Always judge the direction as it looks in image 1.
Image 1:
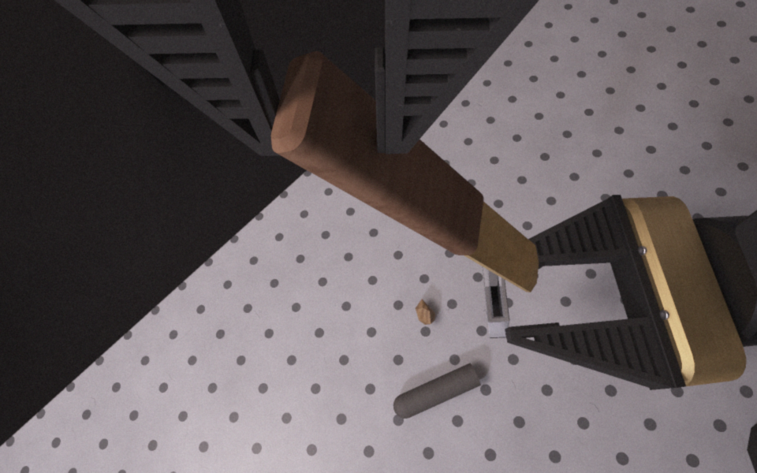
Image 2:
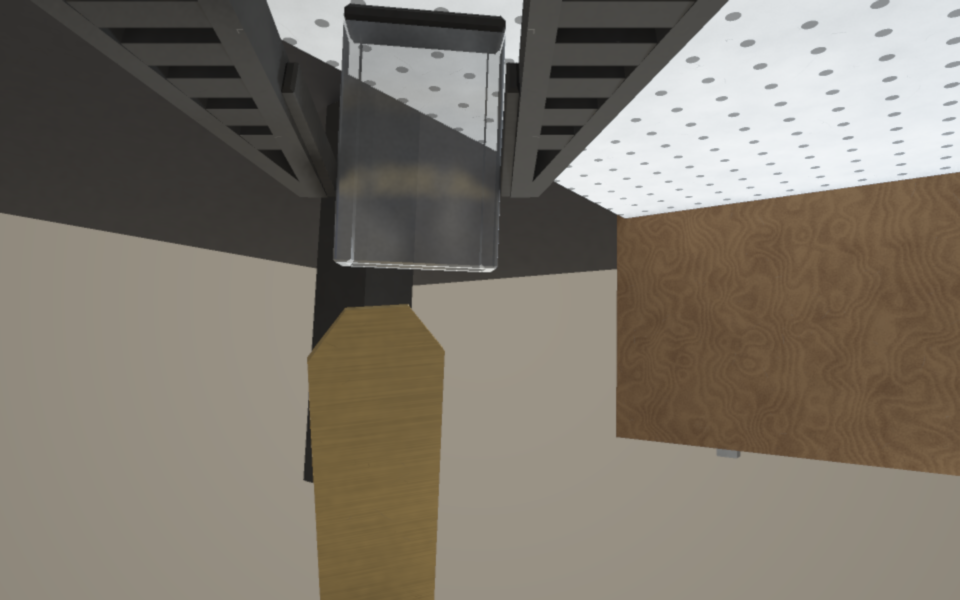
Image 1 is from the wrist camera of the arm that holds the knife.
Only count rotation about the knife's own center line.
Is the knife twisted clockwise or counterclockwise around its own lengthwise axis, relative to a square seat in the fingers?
clockwise
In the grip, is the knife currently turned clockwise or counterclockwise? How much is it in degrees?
clockwise, 13°
